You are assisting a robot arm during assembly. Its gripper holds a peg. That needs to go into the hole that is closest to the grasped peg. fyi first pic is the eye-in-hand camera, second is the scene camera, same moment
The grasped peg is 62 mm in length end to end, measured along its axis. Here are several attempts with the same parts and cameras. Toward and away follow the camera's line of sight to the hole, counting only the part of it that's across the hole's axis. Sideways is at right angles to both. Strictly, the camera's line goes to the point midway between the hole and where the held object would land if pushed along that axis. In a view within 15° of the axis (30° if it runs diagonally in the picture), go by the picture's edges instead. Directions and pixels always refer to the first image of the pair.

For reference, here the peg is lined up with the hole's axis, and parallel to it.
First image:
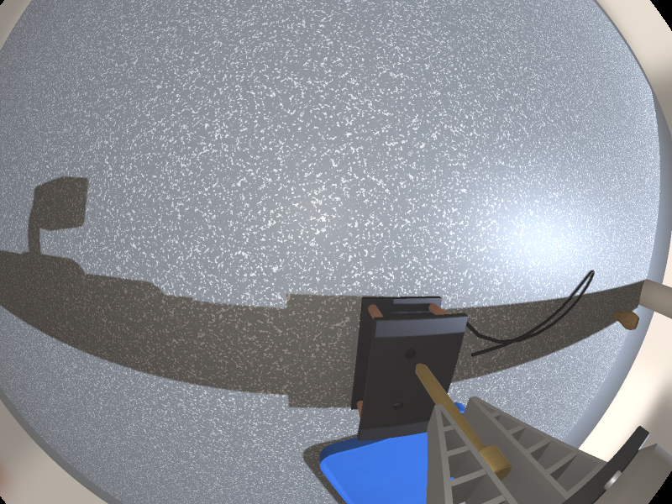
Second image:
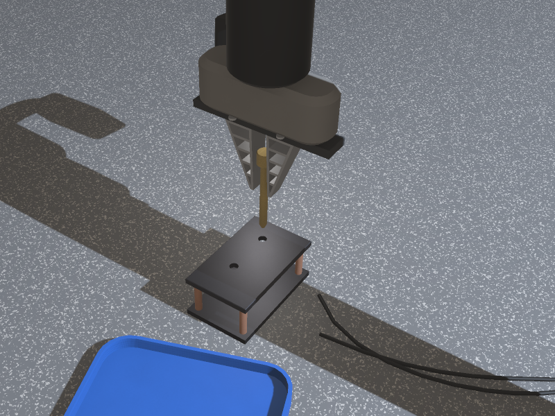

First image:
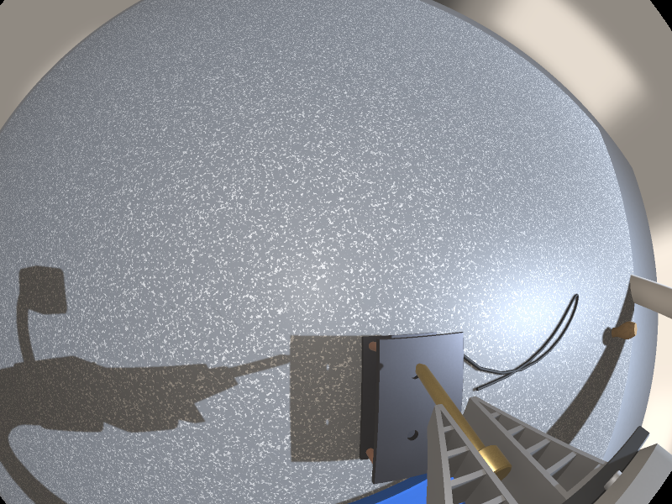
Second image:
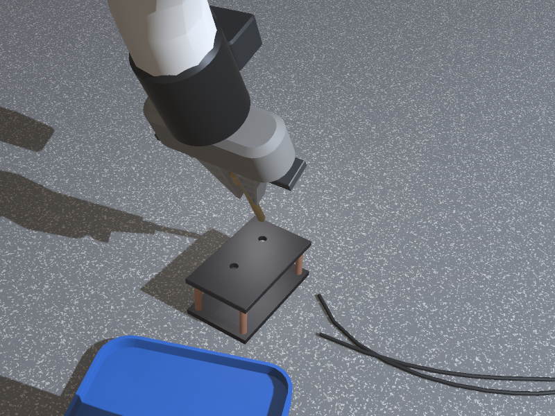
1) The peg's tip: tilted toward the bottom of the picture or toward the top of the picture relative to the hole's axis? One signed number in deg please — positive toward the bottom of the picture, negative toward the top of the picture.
-24

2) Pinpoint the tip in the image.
(418, 365)

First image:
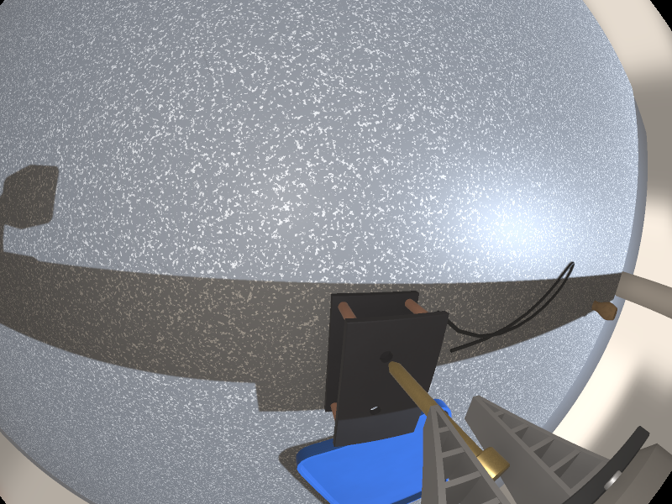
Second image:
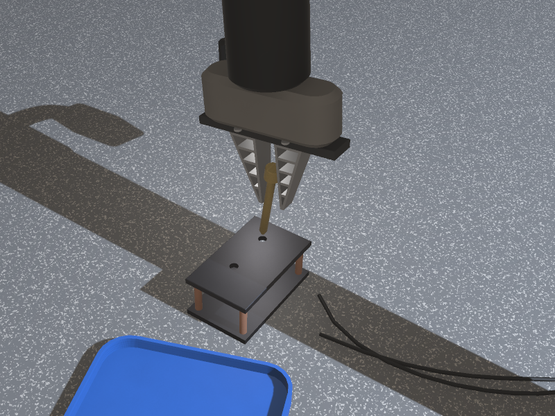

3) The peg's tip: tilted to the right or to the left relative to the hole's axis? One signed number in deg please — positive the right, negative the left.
-5

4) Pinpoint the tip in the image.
(391, 363)

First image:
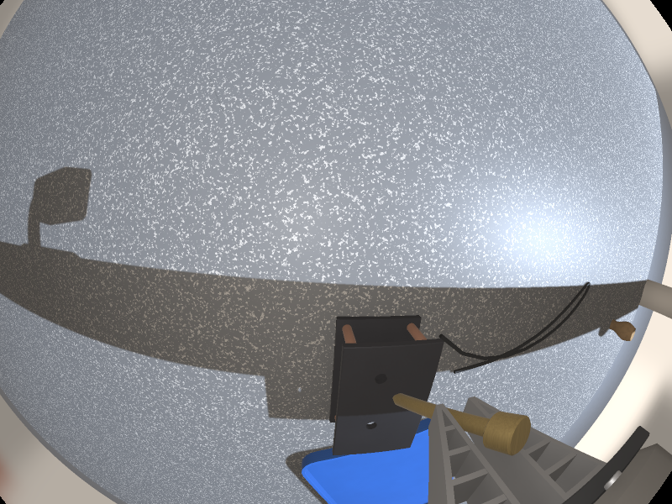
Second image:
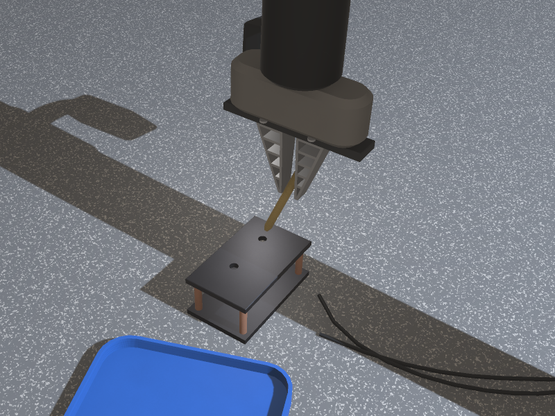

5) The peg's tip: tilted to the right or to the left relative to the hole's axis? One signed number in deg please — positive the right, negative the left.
-23

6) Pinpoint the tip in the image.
(395, 397)
